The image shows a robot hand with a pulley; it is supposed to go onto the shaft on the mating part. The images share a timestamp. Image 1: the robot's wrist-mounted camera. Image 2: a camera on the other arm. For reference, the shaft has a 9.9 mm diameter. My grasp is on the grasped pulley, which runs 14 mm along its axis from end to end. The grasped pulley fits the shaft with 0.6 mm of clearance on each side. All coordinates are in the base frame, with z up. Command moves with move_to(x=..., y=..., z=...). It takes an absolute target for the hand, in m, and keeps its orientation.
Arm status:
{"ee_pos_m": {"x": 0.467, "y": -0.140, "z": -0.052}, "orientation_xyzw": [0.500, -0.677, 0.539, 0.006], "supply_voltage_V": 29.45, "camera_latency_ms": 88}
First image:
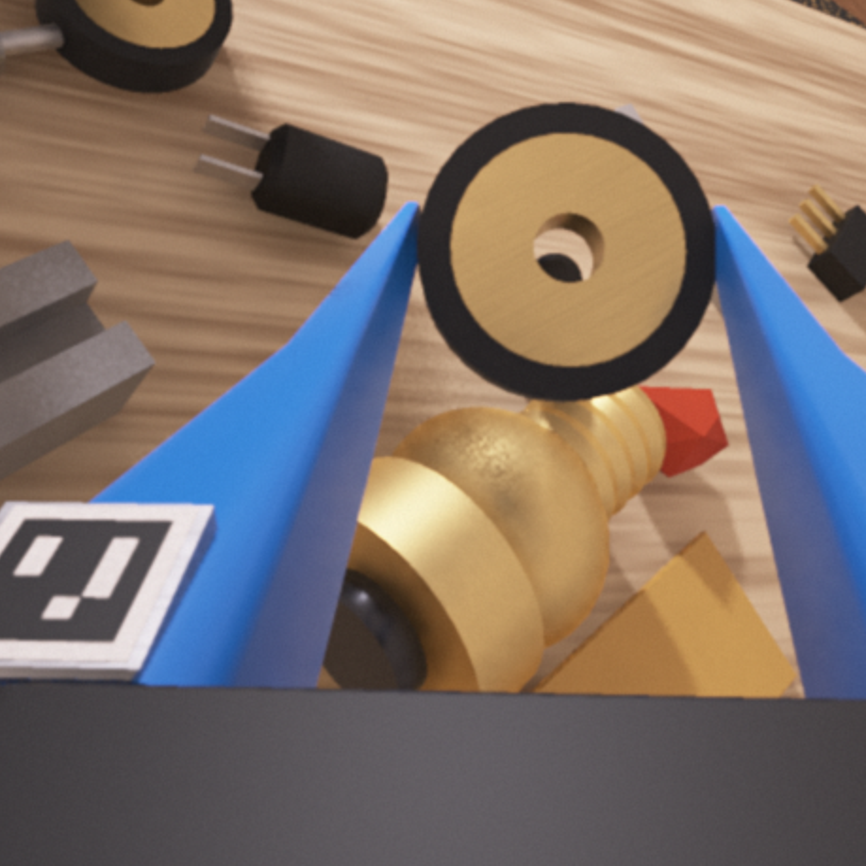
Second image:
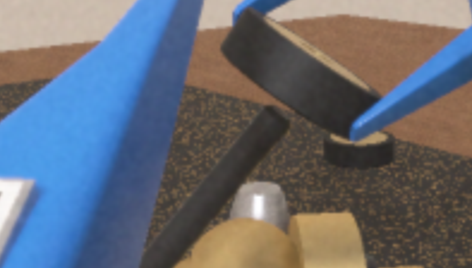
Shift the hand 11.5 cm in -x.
move_to(x=0.352, y=-0.140, z=-0.052)
